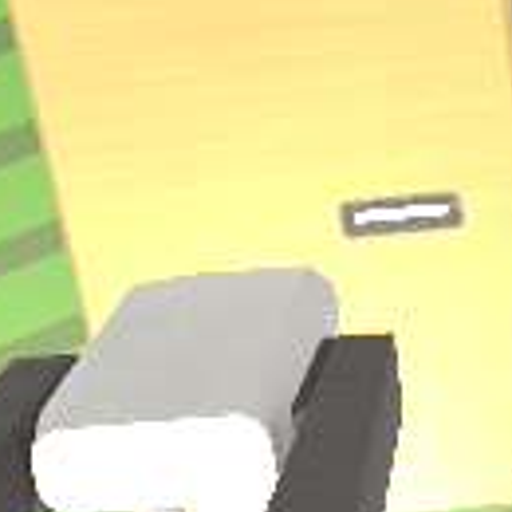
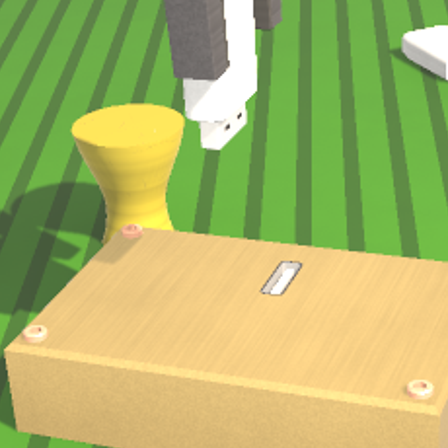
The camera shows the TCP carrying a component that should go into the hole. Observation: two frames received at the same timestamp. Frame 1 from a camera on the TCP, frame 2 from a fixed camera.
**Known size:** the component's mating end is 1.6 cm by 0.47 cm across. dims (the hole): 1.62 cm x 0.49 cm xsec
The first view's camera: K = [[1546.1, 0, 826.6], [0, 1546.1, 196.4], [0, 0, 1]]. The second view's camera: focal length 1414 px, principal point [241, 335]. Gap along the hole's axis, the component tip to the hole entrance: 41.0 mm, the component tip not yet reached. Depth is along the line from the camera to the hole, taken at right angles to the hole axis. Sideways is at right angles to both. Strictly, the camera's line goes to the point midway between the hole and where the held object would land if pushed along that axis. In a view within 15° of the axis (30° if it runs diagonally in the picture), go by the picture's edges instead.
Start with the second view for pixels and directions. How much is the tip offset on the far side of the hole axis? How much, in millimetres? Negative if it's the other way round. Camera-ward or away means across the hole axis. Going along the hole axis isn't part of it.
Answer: -8.7
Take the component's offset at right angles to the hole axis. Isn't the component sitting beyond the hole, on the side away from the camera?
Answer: No
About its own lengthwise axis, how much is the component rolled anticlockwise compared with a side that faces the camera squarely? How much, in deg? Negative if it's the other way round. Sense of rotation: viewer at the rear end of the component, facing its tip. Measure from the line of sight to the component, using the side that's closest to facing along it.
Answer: -24
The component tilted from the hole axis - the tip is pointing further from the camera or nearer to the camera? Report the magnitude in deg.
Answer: 0°
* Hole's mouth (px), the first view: [401, 214]
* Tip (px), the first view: [246, 287]
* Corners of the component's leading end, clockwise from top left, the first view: [170, 273], [315, 263], [320, 300], [177, 311]
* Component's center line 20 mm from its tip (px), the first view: [207, 362]
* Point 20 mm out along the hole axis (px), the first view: [385, 267]
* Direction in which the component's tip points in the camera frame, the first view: [-0.15, -0.33, 0.93]
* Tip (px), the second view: [224, 135]
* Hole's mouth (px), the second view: [281, 277]
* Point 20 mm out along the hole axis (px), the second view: [278, 202]
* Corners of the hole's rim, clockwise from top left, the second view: [283, 261], [301, 263], [280, 294], [261, 292]
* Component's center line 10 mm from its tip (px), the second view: [221, 92]
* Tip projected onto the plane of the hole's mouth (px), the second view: [235, 297]
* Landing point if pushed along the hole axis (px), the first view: [305, 173]
